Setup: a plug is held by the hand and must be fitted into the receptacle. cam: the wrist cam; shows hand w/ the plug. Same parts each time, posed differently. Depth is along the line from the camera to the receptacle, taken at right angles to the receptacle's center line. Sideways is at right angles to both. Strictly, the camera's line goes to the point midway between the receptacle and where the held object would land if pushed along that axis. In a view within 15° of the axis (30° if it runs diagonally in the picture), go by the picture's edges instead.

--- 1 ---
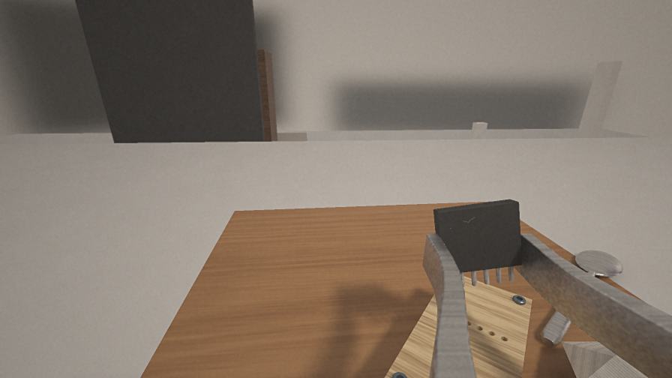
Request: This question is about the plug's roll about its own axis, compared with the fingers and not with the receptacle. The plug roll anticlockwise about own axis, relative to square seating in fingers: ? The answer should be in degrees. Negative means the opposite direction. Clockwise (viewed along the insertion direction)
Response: -1
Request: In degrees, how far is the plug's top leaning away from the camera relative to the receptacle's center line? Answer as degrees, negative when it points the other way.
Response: 7
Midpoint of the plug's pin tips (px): [480, 284]

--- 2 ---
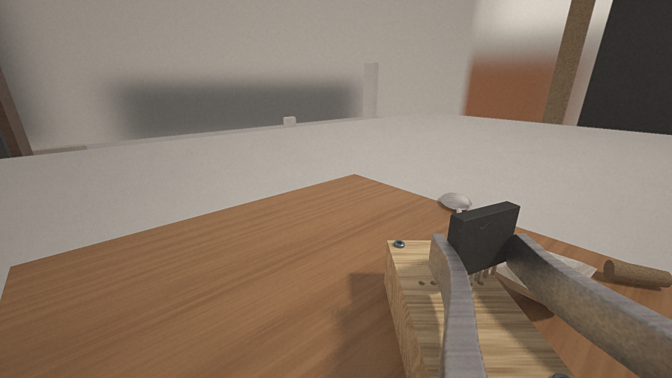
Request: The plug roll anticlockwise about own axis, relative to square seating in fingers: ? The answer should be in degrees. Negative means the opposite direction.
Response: 26
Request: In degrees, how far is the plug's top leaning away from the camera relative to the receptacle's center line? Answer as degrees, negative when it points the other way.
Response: 0
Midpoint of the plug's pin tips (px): [472, 281]

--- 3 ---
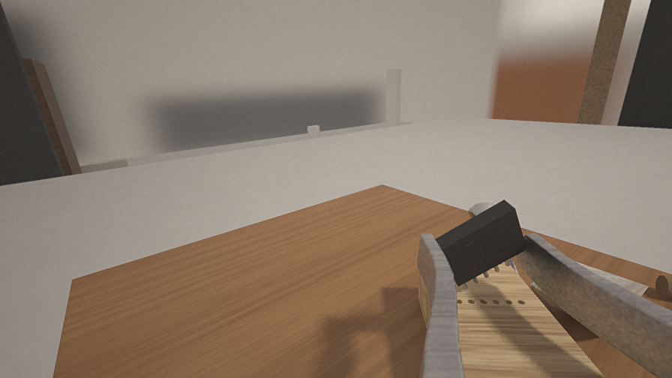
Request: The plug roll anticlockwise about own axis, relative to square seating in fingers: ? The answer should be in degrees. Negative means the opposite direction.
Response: 13
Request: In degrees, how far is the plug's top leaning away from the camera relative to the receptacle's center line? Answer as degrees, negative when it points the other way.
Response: -29
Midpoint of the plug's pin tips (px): [491, 272]

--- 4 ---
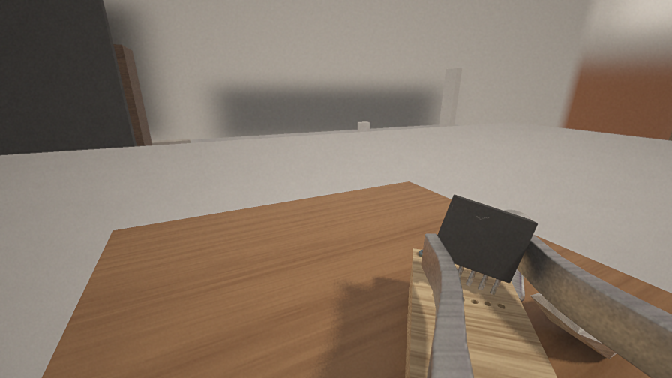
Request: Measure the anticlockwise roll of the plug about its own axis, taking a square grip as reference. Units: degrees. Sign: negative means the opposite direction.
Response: -10
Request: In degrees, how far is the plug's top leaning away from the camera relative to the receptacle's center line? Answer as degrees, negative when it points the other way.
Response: 15
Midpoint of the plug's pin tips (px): [461, 282]

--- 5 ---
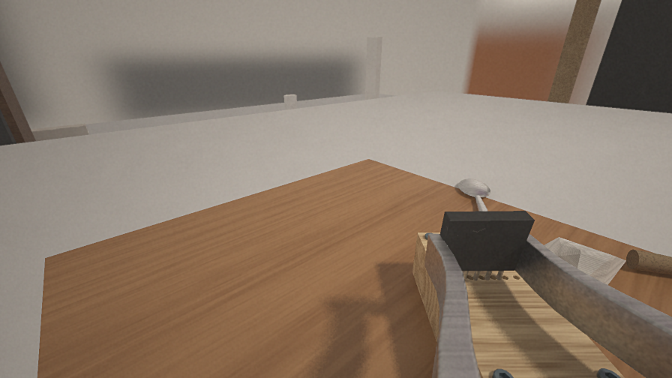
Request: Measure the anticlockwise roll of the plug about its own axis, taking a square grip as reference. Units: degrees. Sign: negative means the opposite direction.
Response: 0
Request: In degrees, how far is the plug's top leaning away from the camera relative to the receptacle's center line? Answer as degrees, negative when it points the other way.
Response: -5
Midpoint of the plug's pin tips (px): [469, 278]

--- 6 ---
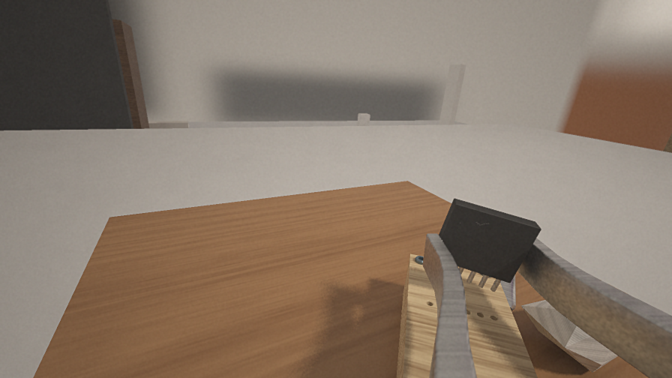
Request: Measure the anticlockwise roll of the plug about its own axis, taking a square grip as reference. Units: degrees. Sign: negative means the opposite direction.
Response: -15
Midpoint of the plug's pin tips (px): [462, 280]

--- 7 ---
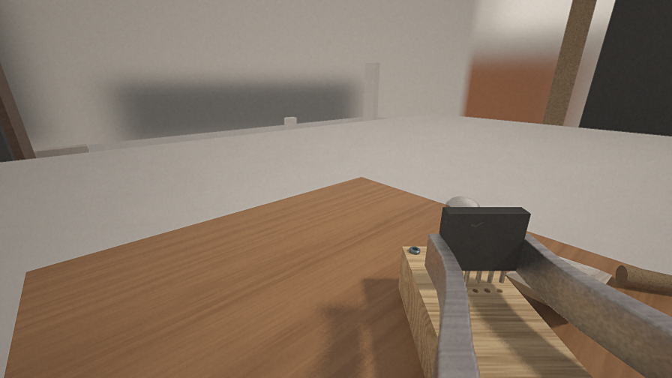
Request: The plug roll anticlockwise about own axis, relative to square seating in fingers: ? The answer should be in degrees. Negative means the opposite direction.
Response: 0
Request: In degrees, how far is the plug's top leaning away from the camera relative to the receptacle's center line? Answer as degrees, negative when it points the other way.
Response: 0
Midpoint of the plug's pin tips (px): [471, 281]

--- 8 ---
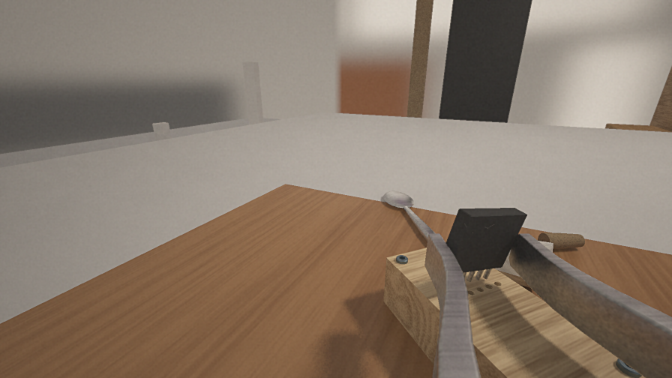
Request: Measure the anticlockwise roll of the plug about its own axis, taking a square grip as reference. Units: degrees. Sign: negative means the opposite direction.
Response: 22
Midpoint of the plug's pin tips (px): [464, 280]
